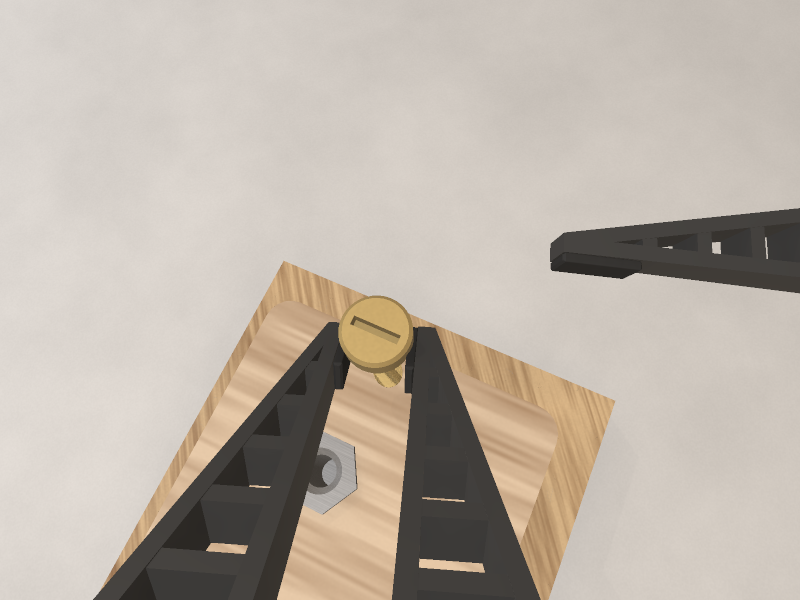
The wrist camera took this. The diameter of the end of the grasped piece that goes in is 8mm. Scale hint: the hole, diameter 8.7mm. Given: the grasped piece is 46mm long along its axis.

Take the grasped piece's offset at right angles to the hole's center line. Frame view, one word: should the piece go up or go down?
down
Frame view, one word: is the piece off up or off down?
up
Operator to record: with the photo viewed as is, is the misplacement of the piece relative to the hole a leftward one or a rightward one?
Rightward
